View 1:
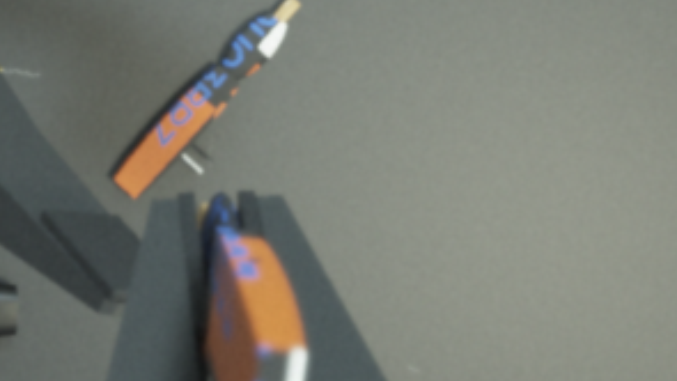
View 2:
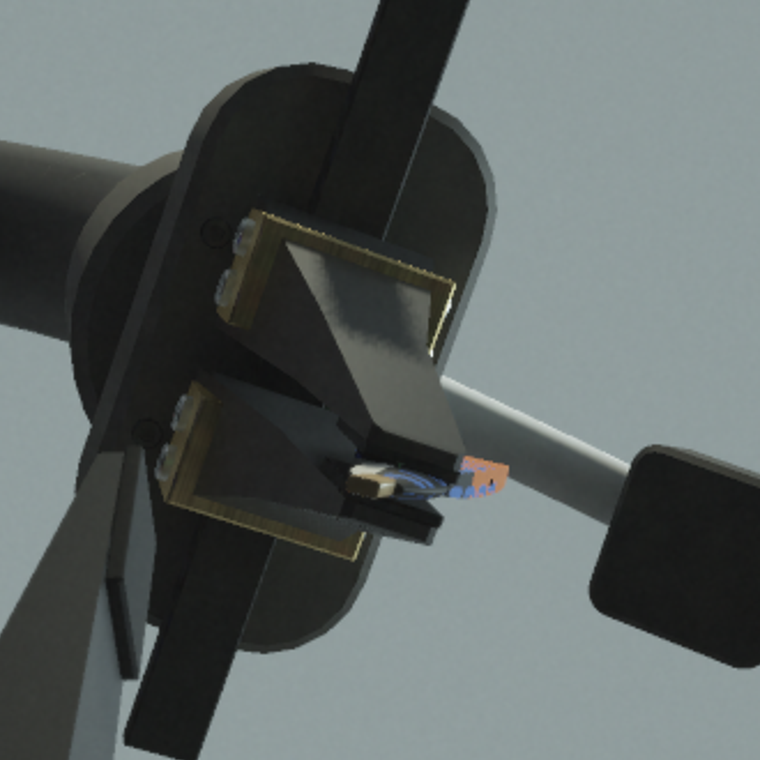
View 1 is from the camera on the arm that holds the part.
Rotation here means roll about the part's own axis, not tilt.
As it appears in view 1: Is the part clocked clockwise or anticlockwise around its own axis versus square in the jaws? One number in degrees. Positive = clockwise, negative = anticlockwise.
8.0
